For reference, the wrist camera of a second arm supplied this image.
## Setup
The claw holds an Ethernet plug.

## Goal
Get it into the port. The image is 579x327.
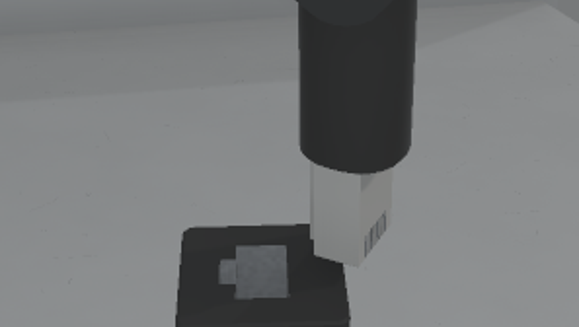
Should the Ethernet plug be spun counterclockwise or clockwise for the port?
Counterclockwise
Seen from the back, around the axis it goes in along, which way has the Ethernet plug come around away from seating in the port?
Clockwise
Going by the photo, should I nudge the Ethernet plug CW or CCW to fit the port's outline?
Nudge it 29° CCW.
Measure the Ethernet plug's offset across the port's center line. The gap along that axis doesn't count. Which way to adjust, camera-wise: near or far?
Near.
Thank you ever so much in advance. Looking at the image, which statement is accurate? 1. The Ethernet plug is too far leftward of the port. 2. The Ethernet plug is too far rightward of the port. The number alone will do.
2
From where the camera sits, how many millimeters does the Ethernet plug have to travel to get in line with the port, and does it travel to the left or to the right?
13 mm, to the left
